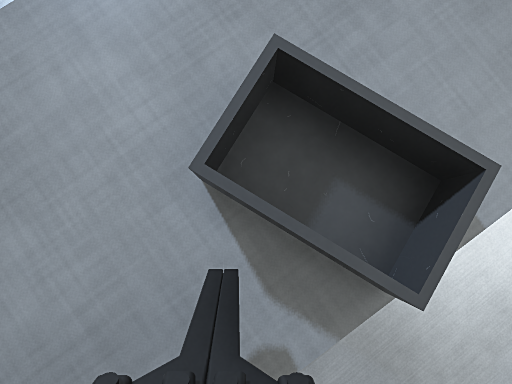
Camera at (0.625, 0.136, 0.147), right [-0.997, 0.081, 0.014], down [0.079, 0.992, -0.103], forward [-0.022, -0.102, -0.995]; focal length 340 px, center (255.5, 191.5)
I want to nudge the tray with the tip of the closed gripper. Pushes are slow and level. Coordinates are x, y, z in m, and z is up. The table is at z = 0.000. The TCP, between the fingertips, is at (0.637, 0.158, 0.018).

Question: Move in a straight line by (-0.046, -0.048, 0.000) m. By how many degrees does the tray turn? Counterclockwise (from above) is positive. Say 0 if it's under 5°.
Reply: -21

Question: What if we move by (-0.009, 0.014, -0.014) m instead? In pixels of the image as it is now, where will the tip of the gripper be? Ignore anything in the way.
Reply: (252, 316)
